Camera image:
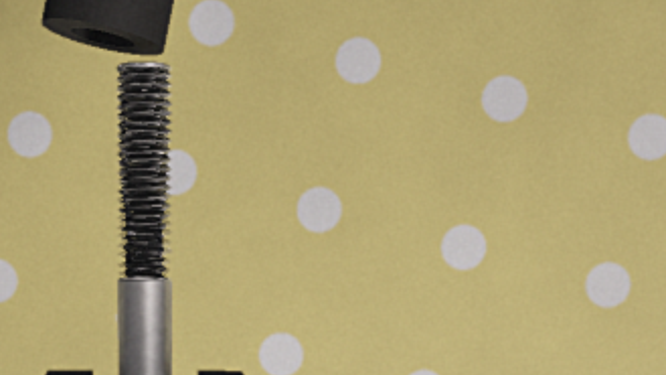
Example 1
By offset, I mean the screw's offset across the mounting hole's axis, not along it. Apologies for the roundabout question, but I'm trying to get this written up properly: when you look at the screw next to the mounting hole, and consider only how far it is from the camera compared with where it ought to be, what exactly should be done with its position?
Move it farther from the camera

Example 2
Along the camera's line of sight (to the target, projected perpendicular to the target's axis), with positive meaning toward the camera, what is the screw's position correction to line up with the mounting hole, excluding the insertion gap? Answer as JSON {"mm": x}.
{"mm": -4.4}

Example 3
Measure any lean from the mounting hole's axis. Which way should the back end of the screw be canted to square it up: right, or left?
It should be canted left.

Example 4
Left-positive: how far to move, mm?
4.0 mm

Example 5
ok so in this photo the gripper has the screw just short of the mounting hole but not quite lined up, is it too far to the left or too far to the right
too far to the right
